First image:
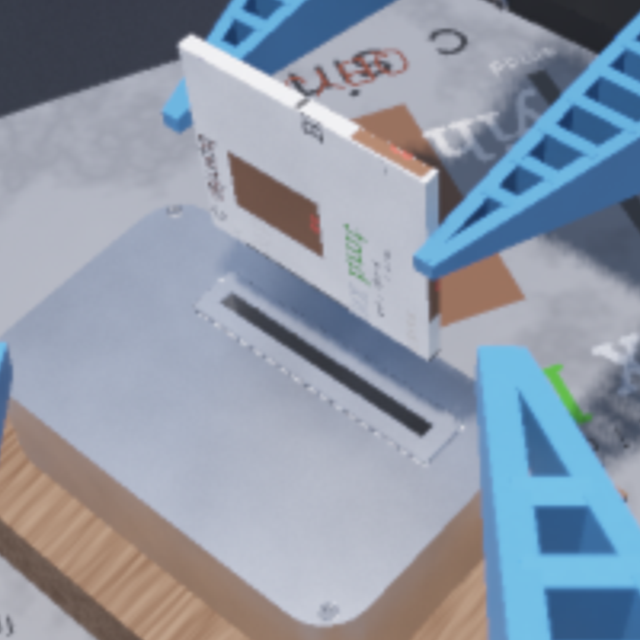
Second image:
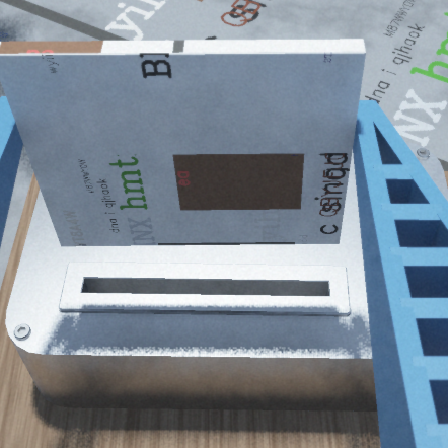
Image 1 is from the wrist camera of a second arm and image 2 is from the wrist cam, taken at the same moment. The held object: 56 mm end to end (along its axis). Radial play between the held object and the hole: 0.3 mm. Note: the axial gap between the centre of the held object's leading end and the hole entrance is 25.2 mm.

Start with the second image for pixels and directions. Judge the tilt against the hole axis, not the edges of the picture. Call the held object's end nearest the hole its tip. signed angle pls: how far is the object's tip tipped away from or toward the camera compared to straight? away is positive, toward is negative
-2°

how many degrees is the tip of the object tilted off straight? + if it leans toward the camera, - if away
+2°
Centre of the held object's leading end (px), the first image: x=322, y=284
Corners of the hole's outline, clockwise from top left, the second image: x=84, y=277, x=328, y=281, x=329, y=295, x=81, y=292
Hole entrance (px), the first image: x=322, y=360
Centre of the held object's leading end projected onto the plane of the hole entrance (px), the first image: x=330, y=354

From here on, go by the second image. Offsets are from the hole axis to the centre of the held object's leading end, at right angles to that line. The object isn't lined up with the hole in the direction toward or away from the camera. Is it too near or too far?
Too near

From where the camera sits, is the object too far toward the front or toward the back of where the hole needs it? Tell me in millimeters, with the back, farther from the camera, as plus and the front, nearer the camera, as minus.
-2.4 mm
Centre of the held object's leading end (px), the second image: x=200, y=239
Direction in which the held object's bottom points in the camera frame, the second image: [0.00, 0.68, 0.74]
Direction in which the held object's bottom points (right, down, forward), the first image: [0.03, 0.52, 0.85]
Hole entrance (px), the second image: x=206, y=286

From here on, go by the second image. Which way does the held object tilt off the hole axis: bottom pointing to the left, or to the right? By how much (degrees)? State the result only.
1 deg right

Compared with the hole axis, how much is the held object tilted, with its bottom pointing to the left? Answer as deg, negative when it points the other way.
-1

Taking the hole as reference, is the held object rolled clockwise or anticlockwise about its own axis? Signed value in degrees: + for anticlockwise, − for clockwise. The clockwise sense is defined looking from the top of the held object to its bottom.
1
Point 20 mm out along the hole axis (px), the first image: x=315, y=306
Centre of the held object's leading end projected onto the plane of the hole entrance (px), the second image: x=204, y=295
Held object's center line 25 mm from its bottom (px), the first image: x=313, y=209
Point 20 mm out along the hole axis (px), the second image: x=203, y=243
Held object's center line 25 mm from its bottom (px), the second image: x=192, y=166

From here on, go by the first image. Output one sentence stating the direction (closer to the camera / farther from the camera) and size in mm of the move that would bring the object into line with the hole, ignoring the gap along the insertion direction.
Move it 1.5 mm closer to the camera.

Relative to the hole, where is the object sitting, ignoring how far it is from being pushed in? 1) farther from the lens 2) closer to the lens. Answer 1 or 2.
1
